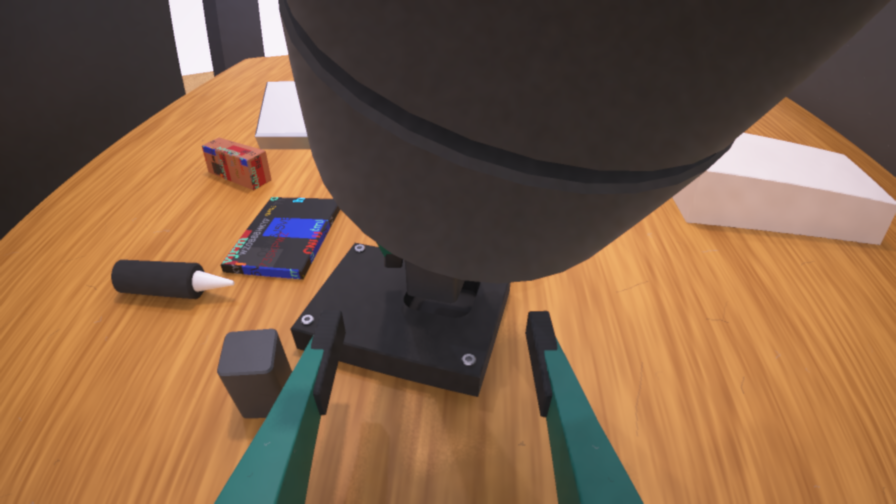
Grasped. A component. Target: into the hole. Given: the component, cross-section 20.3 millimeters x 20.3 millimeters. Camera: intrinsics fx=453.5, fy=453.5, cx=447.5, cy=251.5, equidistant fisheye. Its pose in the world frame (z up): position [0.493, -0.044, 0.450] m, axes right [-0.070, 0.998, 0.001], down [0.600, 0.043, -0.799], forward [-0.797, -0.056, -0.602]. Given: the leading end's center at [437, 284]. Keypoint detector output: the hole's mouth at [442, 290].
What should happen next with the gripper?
It's lined up and straight, so push it straight in.
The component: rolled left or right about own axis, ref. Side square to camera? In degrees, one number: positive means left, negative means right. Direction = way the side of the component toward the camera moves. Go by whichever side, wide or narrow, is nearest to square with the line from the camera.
17
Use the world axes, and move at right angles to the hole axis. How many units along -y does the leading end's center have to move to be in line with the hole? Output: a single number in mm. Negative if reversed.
-1.8
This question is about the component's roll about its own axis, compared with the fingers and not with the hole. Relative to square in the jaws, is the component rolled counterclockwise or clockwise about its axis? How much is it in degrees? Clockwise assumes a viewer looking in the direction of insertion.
21° clockwise
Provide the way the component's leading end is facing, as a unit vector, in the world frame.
[0.00, 0.00, -1.00]
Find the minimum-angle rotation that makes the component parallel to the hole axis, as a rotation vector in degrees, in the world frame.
[0, 0, 0]
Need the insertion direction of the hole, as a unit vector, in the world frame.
[0.00, 0.00, -1.00]
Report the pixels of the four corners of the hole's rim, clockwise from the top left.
[421, 264], [483, 275], [466, 320], [398, 306]
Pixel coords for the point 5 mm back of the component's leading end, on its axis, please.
[437, 274]
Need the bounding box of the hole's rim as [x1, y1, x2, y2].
[398, 264, 483, 320]
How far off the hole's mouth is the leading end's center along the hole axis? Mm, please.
5.9 mm
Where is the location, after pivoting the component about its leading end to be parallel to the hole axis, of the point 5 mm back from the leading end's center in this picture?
[437, 274]
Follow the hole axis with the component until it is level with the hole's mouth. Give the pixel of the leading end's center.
[437, 295]
